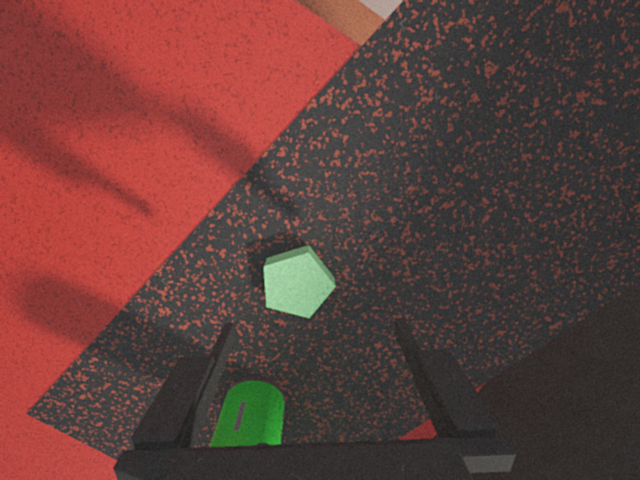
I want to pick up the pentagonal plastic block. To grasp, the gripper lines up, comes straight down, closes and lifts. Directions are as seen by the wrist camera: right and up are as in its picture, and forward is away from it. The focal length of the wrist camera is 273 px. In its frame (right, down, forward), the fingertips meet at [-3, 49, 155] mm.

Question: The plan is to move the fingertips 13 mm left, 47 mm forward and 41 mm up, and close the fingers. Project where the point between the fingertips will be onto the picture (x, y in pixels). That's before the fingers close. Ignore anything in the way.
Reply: [298, 251]

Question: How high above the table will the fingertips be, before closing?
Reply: 4 mm

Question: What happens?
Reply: A finger catches its edge, and pushes it aside.
